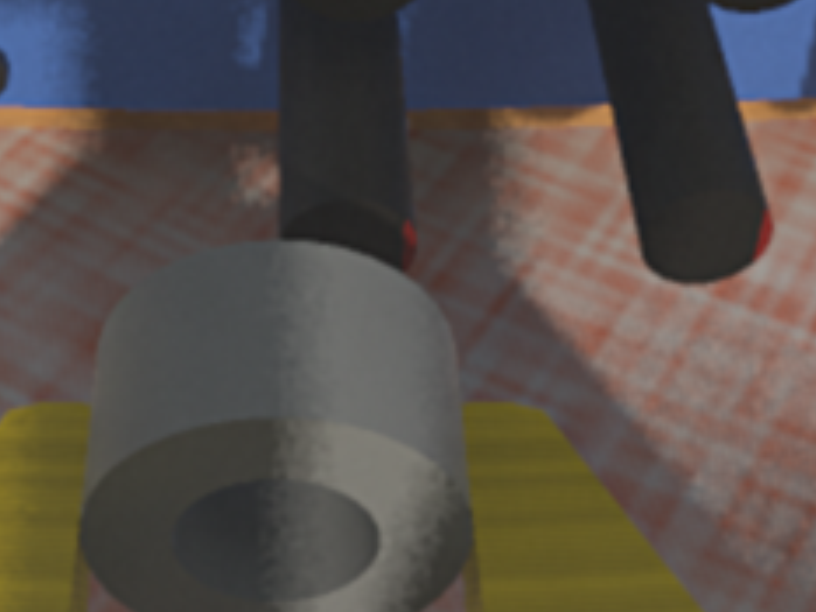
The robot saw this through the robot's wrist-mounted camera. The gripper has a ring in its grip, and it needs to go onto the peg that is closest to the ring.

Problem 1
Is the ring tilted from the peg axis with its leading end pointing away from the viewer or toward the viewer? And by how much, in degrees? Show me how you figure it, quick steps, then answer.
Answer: If it were straight, the ring would be seen about 49° from end-on
It's seen about 47° from end-on
Its back end leans 49 - 47 = 2° toward the viewer, so its leading end points away from the viewer
Final answer: 2° away

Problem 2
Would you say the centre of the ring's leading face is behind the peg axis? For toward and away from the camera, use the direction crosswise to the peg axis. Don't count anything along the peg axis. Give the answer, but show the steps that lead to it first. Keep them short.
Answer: Leading end at (276, 364), peg at (347, 248)
Gap along the axis ≈ 11.8 mm
Pushed straight on, it lands at (276, 223)
Its miss has a component of 26.9 px toward the viewer
Scale that way ≈ 11.0 px/mm
Offset = 26.9 / 11.0 = 2.4 mm
Final answer: no

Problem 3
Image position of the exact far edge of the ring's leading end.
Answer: (280, 476)

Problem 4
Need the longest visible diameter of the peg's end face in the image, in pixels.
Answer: 139

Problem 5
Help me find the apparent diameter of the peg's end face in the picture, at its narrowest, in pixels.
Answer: 95

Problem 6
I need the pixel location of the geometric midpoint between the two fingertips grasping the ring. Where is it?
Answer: (276, 425)

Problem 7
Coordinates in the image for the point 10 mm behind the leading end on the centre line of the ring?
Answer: (276, 496)

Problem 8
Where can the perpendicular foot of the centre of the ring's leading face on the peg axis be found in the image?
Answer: (353, 389)

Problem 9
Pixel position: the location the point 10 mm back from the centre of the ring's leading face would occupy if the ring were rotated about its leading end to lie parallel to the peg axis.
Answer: (276, 501)

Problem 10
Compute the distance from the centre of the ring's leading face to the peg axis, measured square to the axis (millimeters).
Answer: 5.1
